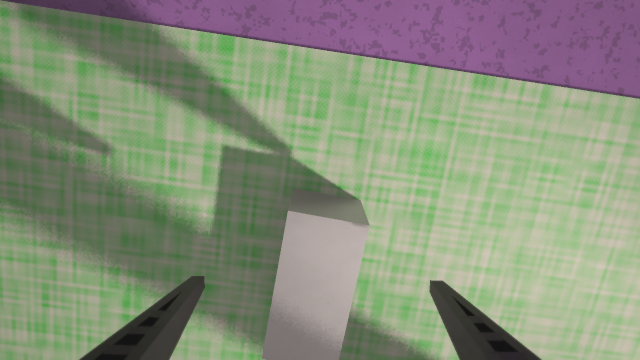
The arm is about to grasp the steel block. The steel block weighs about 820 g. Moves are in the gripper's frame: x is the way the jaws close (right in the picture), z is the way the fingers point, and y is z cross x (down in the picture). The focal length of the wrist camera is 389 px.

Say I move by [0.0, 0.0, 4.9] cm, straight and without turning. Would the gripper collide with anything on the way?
No

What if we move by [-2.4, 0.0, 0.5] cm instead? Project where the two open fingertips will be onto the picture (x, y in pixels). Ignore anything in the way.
[147, 273] and [364, 277]

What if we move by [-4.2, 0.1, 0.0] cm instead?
[92, 282] and [317, 286]
